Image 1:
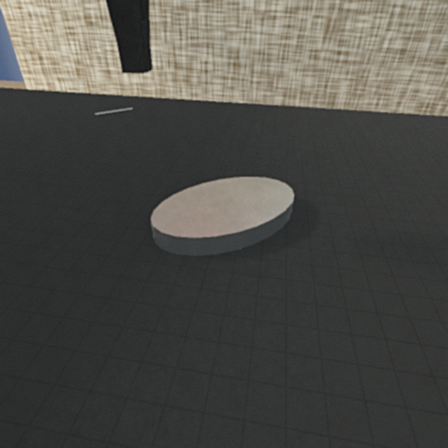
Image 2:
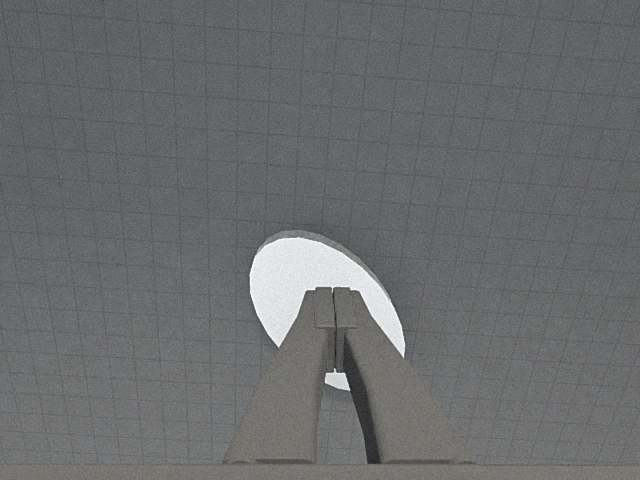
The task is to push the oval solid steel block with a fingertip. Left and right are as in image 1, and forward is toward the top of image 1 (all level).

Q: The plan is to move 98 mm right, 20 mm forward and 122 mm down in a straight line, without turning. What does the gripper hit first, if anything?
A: The oval solid steel block
